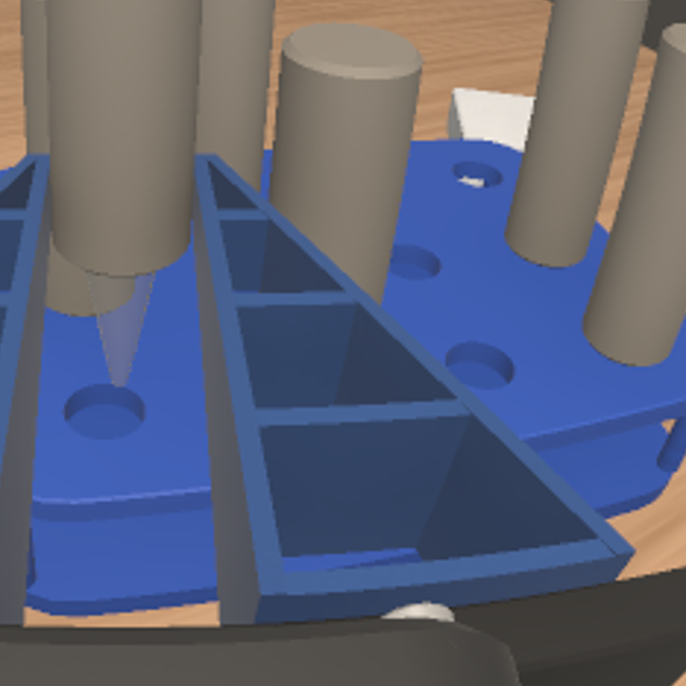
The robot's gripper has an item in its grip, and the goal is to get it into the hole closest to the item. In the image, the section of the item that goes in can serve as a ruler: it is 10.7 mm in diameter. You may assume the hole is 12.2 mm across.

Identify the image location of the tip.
(119, 382)
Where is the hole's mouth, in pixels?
(104, 410)
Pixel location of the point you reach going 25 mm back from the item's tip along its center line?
(121, 237)
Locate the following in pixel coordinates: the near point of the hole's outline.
(104, 439)
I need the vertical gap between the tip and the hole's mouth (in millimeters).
5.8 mm
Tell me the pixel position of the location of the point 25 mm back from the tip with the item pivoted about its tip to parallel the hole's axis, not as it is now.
(120, 237)
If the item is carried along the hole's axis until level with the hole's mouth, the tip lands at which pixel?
(119, 411)
